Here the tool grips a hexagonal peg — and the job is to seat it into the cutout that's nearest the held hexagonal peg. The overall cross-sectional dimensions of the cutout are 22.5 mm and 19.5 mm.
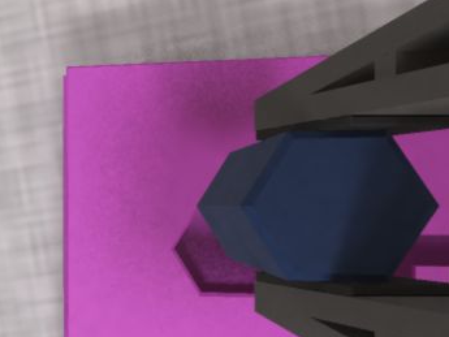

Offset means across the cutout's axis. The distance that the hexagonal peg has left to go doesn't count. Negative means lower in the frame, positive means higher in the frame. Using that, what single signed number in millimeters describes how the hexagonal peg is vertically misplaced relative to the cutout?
+11 mm
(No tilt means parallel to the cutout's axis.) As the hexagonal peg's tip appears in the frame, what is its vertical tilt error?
Tip tilted down
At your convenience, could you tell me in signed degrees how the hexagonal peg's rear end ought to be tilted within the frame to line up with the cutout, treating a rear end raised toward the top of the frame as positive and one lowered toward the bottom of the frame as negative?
-3°
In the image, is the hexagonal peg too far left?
Yes
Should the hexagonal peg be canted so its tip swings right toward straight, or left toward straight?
Left
